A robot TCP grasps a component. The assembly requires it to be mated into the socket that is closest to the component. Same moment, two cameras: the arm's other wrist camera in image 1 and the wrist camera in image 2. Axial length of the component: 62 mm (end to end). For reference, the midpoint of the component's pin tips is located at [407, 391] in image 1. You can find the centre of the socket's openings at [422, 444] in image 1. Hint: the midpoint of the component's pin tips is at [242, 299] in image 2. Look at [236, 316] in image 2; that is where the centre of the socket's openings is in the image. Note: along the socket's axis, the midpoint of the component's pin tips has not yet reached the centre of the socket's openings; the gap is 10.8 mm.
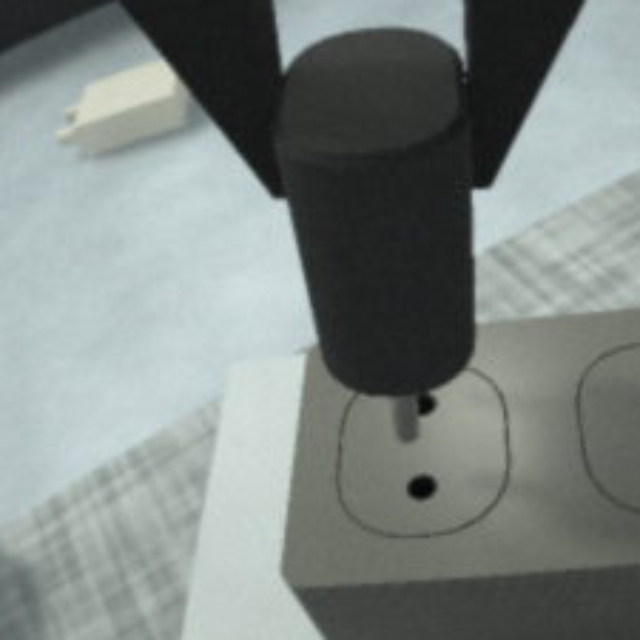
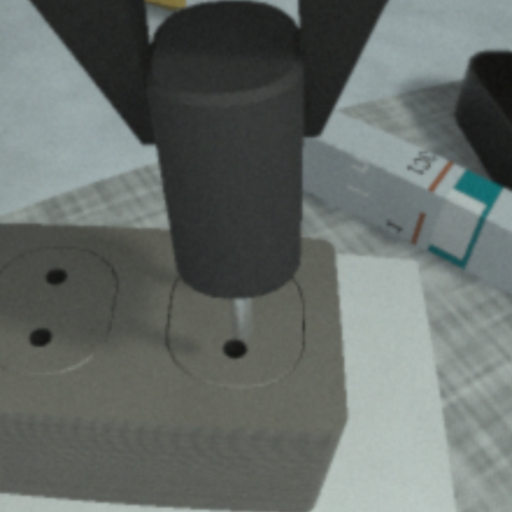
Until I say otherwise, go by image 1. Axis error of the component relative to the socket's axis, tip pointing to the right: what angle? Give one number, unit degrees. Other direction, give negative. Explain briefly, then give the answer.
Tip at [407, 391]
50 mm back along its center line: [379, 158]
If it were straight, that would be at [340, 161]
The difference has a component of 37.9 px to the right
At about 7.38 px/mm, that's 37.9 / 7.38 = 5.1 mm
Its tail end leans asin(5.1 / 50) = 6° that way, so its tip points to the left
Answer: -6
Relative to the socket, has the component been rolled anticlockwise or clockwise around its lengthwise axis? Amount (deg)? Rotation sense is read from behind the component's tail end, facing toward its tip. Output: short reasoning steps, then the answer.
Across its tip, its midline runs from [395, 392] to [418, 391]
Matched to the socket, that would run from [395, 392] to [419, 391]
So it's rolled about 1° anticlockwise
Answer: anticlockwise, 1°
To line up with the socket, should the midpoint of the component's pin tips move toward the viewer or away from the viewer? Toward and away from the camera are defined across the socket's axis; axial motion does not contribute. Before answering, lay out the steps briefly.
Image 1: tip at [407, 391], socket at [422, 444]
Image 2: tip at [242, 299], socket at [236, 316]
Let g be the gap along the axis, d the offset away from image 1's camera, and s the offset to the right in image 1
s ≈ -0.1 mm
In image 1 it looks 9.8 mm out along the axis: 0.61 g + 0.79 d = 9.8
In image 2 it looks 3.8 mm out along the axis: 0.63 g - 0.75 d - 0.2 s = 3.8
Solving: g = 10.8 mm, d = 4.0 mm
Answer: toward
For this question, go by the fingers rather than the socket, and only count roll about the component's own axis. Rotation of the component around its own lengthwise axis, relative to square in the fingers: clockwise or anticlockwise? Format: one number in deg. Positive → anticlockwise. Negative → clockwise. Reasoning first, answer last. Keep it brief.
Across its tip, its midline runs from [395, 392] to [418, 391]
Square in the fingers, that would run from [395, 392] to [418, 391]
So it's rolled about 0°
Answer: 0
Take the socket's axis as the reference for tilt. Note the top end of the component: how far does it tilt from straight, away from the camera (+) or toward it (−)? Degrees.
-2°
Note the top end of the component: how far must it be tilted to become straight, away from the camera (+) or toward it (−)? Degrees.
2°
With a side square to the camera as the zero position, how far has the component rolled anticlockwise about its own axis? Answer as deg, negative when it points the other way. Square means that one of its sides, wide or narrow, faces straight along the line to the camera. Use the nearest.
-5
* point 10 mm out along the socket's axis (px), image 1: [413, 411]
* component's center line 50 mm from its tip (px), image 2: [228, 103]
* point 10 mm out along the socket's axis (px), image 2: [238, 288]
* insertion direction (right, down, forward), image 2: [-0.05, 0.59, 0.80]
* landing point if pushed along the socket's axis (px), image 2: [240, 329]
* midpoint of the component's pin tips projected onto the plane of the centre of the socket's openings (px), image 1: [417, 428]
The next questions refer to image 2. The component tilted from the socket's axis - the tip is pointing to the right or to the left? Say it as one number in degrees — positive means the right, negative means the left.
+6
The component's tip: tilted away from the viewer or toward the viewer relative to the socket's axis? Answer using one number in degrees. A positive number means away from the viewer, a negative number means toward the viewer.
0
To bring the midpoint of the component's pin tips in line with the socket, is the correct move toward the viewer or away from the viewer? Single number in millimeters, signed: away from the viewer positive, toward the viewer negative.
+3.9
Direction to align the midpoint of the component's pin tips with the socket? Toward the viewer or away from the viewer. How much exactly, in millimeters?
away, 3.9 mm
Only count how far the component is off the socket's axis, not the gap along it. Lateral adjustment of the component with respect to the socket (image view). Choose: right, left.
Left
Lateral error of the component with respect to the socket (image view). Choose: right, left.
Right
